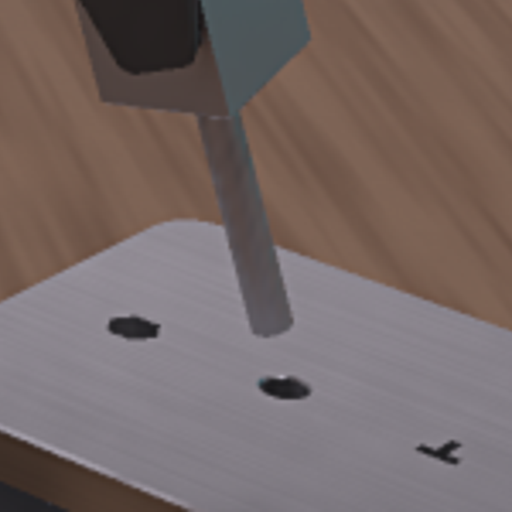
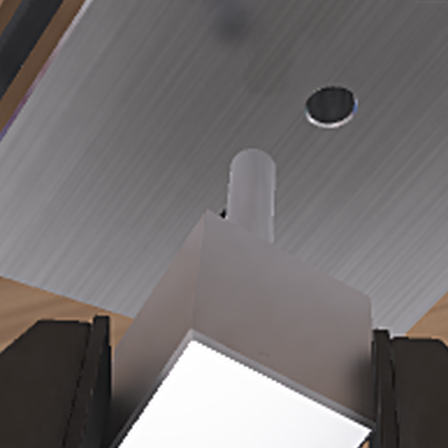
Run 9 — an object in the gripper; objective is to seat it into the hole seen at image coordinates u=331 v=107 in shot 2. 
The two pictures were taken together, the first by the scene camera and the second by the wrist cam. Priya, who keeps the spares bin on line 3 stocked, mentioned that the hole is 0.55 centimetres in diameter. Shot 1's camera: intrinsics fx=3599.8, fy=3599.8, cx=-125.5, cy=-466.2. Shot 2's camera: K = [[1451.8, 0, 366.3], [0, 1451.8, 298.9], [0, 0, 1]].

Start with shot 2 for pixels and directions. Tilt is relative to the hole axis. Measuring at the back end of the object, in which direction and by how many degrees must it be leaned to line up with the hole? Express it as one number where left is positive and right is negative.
-4.6°
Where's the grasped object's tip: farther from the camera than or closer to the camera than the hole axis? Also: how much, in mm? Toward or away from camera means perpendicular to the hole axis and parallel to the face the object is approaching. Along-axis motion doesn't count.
4 mm closer
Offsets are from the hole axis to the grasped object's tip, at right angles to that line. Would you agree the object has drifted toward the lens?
Yes
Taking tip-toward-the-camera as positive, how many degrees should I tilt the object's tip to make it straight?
18.4 degrees
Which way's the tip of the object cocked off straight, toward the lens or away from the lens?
Away
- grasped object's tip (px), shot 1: (272, 324)
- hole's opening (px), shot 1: (284, 387)
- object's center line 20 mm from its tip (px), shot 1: (230, 161)
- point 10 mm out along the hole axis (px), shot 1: (292, 302)
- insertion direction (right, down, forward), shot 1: [-0.06, 0.97, 0.22]
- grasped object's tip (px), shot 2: (253, 169)
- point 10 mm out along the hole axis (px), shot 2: (343, 167)
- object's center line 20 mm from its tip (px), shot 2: (246, 261)
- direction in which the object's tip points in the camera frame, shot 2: [-0.03, -0.51, 0.86]
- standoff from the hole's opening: 12 mm
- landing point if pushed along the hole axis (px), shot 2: (242, 96)
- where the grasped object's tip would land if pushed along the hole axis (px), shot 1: (262, 425)
